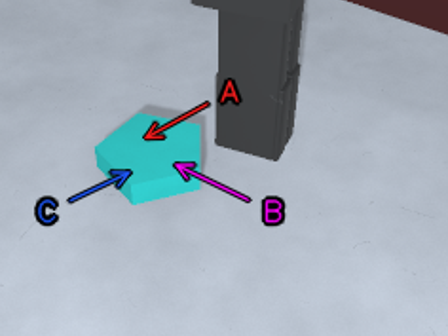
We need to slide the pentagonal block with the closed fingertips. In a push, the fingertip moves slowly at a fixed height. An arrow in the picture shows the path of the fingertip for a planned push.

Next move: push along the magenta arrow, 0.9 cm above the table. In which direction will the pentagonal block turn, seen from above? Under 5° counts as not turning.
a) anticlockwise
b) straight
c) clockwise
b
